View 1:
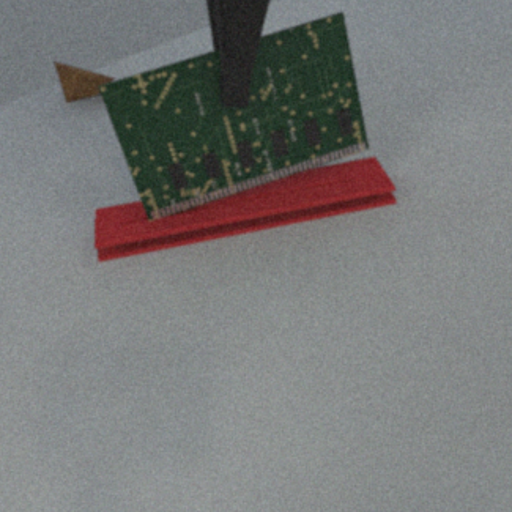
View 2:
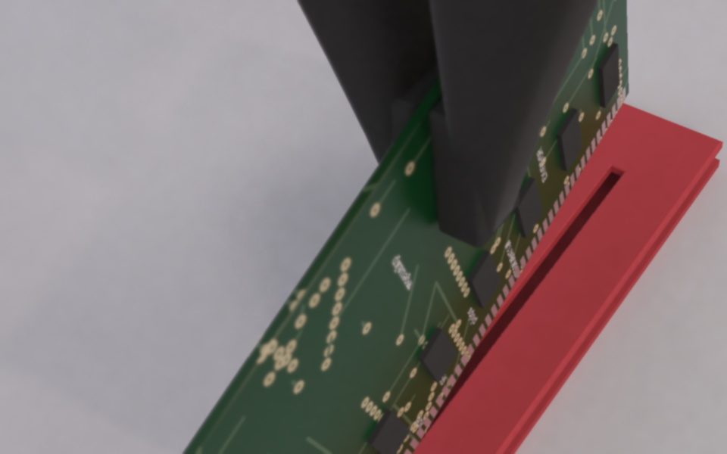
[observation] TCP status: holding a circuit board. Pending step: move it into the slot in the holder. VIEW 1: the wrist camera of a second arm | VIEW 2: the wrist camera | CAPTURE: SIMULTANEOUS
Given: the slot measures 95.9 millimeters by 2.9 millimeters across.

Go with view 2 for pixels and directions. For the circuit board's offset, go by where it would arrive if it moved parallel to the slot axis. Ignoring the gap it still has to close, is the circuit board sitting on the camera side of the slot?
No

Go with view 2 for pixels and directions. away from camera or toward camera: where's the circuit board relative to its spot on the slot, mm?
away from camera, 7.1 mm

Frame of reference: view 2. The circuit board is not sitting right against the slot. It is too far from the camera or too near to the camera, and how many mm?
Too far from the camera, by 7.1 mm.

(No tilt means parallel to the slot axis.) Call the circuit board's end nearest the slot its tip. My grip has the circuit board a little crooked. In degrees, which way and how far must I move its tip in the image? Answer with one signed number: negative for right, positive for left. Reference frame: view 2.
4°

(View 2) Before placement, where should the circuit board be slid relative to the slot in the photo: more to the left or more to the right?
It should be slid more to the left.

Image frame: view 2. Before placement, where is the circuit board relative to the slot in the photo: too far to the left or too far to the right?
It's too far to the right.

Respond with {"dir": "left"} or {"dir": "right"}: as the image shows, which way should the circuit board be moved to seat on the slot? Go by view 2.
{"dir": "left"}

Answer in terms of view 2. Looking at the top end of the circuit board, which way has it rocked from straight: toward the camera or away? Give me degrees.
Toward the camera, 5°

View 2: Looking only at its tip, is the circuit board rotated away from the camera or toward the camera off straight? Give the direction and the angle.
Away from the camera, 5°

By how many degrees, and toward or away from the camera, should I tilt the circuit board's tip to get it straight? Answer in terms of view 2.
5 degrees, toward the camera.

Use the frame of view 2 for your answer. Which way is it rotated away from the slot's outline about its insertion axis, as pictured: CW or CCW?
CCW
